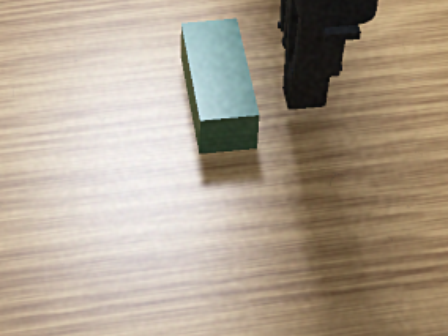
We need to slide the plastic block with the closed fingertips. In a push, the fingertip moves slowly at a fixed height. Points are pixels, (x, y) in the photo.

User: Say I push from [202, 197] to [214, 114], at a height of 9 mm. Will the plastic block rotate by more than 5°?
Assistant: No.
